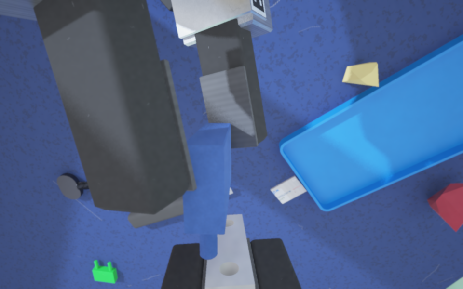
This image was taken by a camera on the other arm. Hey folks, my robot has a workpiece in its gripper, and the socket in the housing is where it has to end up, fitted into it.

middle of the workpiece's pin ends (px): (214, 228)
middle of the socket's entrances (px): (227, 242)
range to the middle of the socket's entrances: 10.1 cm
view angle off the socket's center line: 57°
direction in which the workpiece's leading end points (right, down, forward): [0.00, 0.98, 0.22]
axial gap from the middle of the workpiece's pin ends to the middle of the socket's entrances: 8.1 mm
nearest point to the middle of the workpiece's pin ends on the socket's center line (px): (226, 222)
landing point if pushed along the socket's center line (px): (215, 248)

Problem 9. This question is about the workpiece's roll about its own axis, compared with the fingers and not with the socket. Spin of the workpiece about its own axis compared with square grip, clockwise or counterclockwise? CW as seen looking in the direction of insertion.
counterclockwise

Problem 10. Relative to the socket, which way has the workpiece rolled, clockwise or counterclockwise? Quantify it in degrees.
5° clockwise

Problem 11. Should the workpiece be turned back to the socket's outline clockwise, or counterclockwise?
counterclockwise

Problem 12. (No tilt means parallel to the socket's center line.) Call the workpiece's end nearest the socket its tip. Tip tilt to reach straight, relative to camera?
2° toward the camera.

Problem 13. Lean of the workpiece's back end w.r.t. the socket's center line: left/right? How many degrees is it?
2° right

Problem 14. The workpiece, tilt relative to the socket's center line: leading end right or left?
left

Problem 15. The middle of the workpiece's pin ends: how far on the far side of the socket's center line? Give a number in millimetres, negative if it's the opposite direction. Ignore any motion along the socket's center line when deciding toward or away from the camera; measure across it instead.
-3.3

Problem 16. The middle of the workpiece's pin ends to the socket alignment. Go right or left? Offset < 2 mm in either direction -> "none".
right
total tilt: 3°
